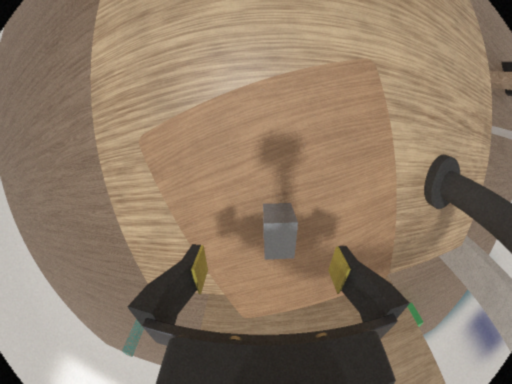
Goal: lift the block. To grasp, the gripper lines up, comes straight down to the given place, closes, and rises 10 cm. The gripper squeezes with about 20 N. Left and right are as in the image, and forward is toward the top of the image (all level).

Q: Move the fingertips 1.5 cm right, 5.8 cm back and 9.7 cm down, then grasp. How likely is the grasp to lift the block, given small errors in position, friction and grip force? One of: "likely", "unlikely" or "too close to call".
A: likely

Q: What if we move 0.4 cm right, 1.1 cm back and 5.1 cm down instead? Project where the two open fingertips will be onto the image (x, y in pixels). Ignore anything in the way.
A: (224, 231) and (316, 232)

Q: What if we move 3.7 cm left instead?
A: (159, 253) and (280, 261)

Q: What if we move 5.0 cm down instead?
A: (219, 221) and (314, 223)

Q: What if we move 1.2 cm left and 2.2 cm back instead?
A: (195, 277) and (310, 280)
